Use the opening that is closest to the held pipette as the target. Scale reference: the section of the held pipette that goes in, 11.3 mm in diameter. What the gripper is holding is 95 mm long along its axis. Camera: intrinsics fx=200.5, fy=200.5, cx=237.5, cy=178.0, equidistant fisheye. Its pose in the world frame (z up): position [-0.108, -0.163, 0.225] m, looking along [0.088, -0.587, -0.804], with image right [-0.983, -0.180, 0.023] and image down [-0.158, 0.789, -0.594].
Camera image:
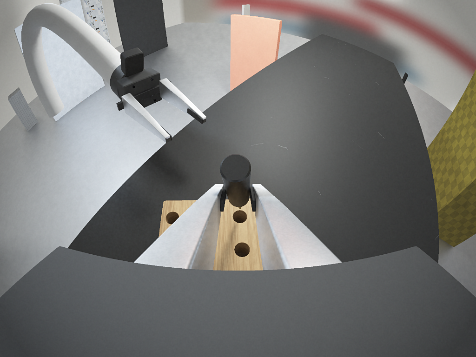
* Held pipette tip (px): [240, 207]
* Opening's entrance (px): [239, 216]
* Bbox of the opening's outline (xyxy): [232, 210, 247, 223]
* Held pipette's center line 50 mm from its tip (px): [238, 192]
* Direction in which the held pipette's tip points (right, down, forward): [0.04, 0.37, 0.93]
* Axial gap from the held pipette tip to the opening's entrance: 9.5 mm
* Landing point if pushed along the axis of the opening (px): [239, 212]

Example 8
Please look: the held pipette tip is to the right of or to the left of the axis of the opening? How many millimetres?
Left, 0.5 mm

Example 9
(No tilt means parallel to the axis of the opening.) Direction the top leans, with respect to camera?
Toward the camera.

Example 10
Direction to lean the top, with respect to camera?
Away from the camera.

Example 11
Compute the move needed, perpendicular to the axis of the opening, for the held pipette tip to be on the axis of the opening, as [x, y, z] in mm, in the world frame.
[-1.1, 5.0, 0.0]

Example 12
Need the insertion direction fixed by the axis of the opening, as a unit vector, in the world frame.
[0.00, 0.00, -1.00]

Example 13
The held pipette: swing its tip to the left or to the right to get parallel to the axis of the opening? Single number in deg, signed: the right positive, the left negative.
-2

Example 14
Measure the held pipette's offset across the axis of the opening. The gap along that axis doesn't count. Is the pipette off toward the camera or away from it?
away

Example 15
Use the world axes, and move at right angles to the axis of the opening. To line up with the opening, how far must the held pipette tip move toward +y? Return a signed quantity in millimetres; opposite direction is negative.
5.0

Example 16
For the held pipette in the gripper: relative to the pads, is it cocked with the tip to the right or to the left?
Right
